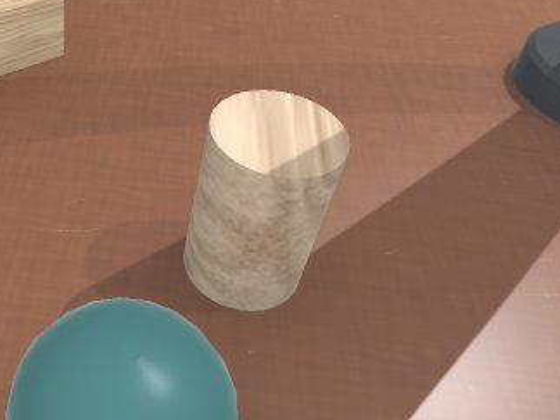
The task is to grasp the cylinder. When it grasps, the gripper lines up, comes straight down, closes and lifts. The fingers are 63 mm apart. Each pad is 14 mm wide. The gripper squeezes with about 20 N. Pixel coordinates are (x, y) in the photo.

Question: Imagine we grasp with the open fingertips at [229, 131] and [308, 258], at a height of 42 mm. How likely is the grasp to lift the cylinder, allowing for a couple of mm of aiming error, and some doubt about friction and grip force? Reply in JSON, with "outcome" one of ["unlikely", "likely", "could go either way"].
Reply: {"outcome": "likely"}
